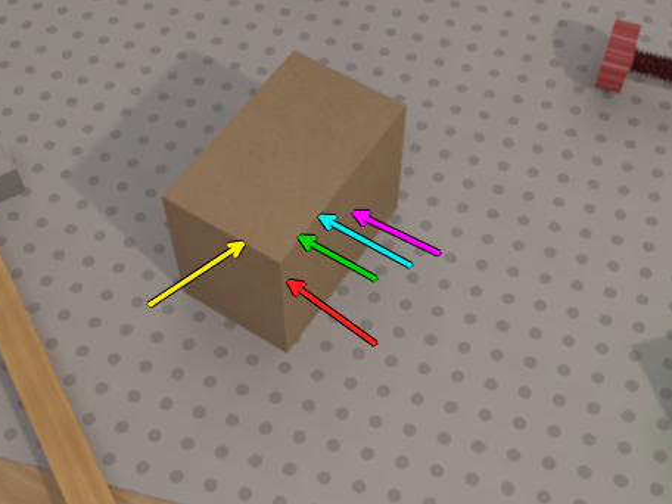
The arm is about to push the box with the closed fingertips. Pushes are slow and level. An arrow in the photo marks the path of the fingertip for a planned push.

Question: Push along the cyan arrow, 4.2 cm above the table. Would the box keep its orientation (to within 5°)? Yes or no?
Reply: Yes
